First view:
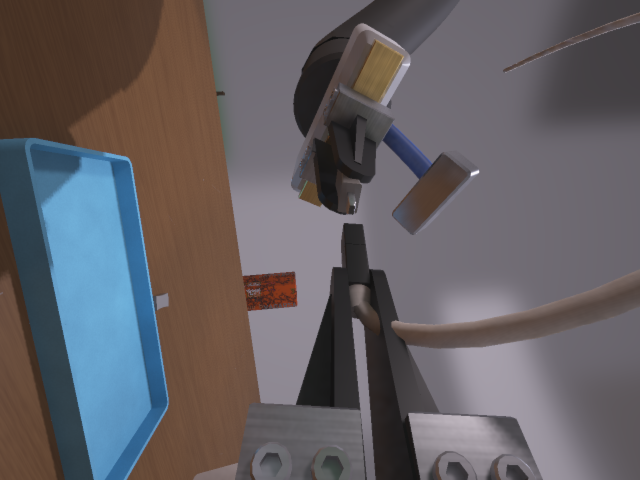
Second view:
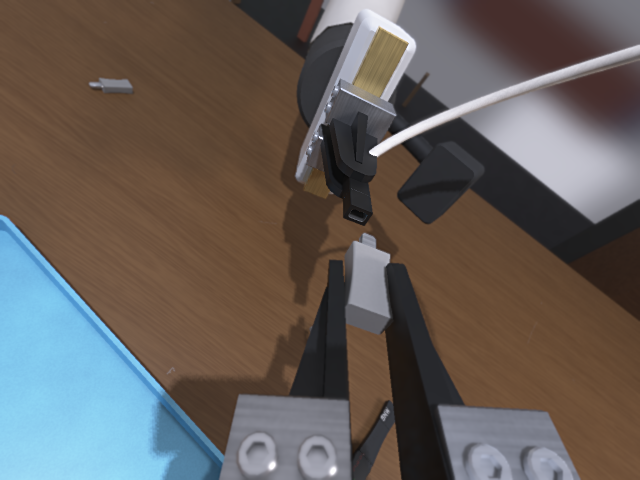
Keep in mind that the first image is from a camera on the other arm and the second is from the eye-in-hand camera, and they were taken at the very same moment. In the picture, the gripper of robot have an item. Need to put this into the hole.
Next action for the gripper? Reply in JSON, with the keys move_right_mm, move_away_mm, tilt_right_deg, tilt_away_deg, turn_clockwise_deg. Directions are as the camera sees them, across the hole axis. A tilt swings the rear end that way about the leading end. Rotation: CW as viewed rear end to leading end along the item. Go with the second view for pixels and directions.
{"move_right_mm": -2.5, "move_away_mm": -1.4, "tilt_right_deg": 5, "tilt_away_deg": 2, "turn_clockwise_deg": 3}

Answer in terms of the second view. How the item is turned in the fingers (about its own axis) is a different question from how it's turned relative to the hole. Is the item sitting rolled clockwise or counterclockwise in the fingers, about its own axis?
clockwise

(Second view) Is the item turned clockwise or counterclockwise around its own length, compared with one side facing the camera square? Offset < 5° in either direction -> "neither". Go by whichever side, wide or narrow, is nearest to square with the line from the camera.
clockwise
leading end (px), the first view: (351, 210)
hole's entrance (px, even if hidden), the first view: (351, 234)
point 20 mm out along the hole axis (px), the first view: (348, 202)
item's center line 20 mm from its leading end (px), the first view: (347, 187)
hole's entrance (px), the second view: (357, 215)
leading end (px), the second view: (367, 236)
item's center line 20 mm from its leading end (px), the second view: (366, 281)
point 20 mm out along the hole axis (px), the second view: (361, 254)
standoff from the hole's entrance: 10.2 mm
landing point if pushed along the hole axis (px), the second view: (365, 218)
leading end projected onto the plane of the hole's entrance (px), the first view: (353, 227)
